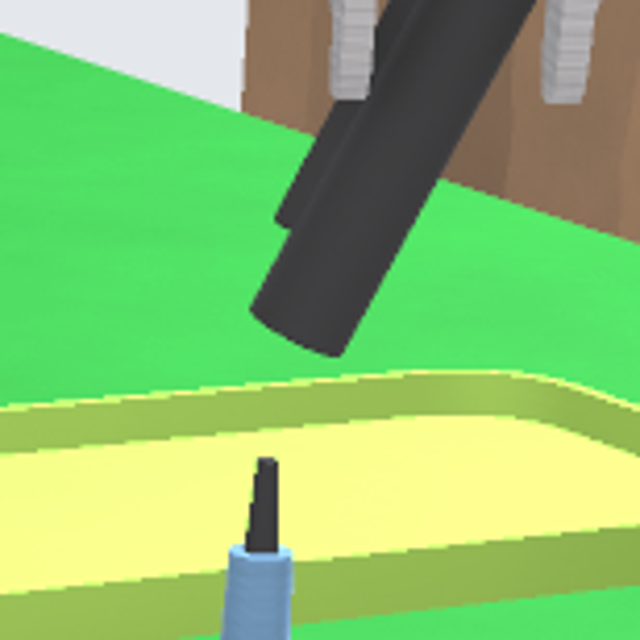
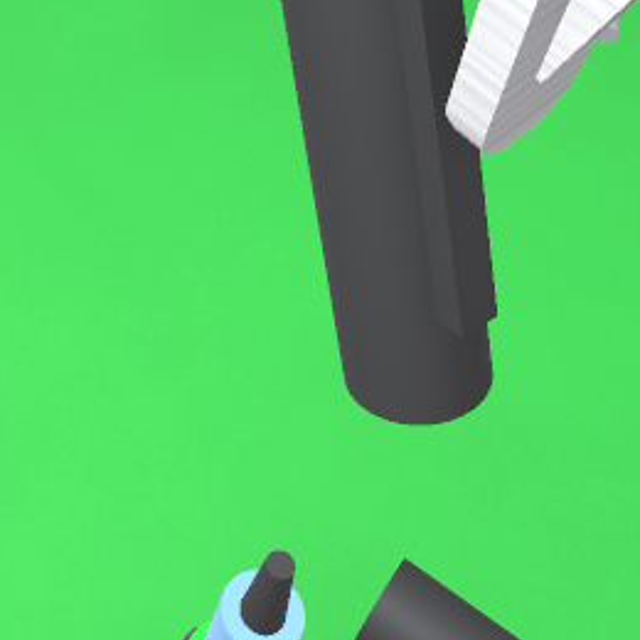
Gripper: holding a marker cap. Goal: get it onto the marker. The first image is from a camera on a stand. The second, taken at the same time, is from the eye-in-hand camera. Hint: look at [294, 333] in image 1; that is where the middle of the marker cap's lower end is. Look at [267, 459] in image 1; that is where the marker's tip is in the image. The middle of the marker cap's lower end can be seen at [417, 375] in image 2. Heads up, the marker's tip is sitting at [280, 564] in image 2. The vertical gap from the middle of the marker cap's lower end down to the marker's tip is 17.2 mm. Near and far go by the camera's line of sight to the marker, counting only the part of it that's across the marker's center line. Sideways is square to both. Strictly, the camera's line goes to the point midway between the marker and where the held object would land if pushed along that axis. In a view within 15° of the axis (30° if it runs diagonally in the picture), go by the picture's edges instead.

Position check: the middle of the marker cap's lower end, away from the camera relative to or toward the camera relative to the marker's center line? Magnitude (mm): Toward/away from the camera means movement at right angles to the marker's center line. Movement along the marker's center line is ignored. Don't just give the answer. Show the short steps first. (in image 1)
Image 1: leading end at [294, 333], marker at [267, 459]
Image 2: leading end at [417, 375], marker at [280, 564]
Let g be the gap along the axis, d the offset away from image 1's camera, and s the offset to the right in image 1
s ≈ 2.0 mm
In image 1 it looks 13.8 mm out along the axis: 0.97 g + 0.23 d = 13.8
In image 2 it looks 17.6 mm out along the axis: 0.4 g - 0.79 d + 0.46 s = 17.6
Solving: g = 17.2 mm, d = -12.4 mm
Answer: Toward, 12.4 mm

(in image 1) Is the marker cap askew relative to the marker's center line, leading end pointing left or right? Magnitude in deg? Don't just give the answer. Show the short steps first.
Leading end at [294, 333]
30 mm back along its center line: [430, 83]
If it were straight, that would be at [314, 54]
The difference has a component of 117.7 px right
At about 9.57 px/mm, that's 117.7 / 9.57 = 12.3 mm
Its back end leans asin(12.3 / 30) = 24° that way, so its leading end points left
Answer: Left, 24°

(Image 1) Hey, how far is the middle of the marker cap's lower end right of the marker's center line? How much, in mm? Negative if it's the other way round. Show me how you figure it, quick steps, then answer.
Leading end at [294, 333], marker at [267, 459]
Gap along the axis ≈ 17.2 mm
Pushed straight on, it lands at [283, 487]
Its miss has a component of 18.0 px right
Scale that way ≈ 9.05 px/mm
Offset = 18.0 / 9.05 = 2.0 mm
Answer: 2.0
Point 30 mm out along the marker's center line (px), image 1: [285, 195]
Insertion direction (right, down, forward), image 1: [-0.01, 0.94, 0.34]
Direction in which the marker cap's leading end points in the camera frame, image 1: [-0.42, 0.83, 0.36]
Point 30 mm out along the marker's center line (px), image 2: [344, 395]
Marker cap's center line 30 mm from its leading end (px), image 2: [373, 57]
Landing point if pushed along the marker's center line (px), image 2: [376, 469]
